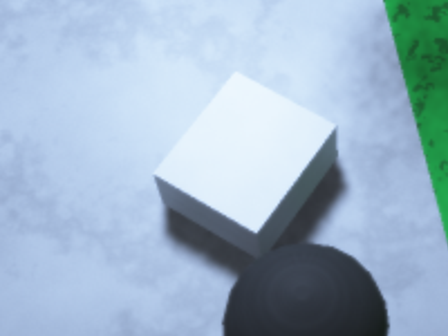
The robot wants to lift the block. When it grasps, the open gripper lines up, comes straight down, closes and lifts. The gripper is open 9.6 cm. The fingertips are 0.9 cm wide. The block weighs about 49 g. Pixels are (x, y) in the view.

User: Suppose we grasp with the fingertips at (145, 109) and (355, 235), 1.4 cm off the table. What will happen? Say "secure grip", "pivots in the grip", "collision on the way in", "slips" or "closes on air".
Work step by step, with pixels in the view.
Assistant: Way in: clear.
The fingers overlap it by 1.0 cm from their tips.
Width at the pads: 4.4 cm
Once gripped, the pads press on it head-on.
Weight: about 49 g
Center of mass: (248, 164), 0.3 cm horizontally from the middle of where it's gripped
The pads can hold that.
Answer: secure grip
